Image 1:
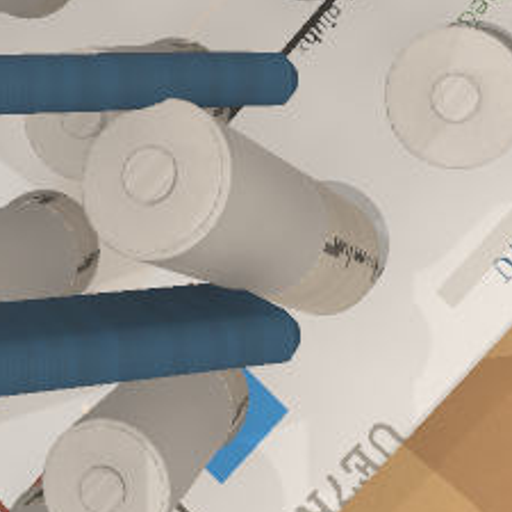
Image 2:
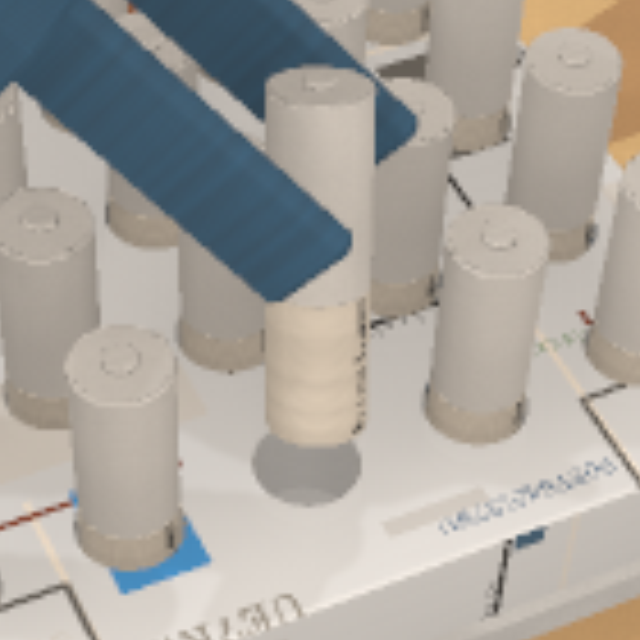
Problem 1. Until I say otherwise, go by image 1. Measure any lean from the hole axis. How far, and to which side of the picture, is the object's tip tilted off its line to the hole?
8° to the right

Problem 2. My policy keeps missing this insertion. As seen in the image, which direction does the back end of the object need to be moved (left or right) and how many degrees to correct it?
Right, 8 degrees

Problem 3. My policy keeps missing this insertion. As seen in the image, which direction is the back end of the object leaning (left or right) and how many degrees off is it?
Left, 8 degrees

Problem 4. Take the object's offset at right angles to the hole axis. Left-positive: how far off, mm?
-1 mm

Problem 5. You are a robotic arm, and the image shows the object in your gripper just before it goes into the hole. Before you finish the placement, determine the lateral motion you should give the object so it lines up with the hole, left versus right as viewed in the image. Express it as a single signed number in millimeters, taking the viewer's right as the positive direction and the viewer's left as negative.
-1 mm

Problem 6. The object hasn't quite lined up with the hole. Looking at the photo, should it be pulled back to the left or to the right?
It should be pulled back to the left.

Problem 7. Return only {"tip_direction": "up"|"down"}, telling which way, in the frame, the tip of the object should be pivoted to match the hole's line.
{"tip_direction": "up"}

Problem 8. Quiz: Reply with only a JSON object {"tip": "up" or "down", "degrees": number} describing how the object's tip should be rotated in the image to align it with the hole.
{"tip": "up", "degrees": 17}

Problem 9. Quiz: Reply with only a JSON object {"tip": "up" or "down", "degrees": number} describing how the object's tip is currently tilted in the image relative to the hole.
{"tip": "down", "degrees": 17}
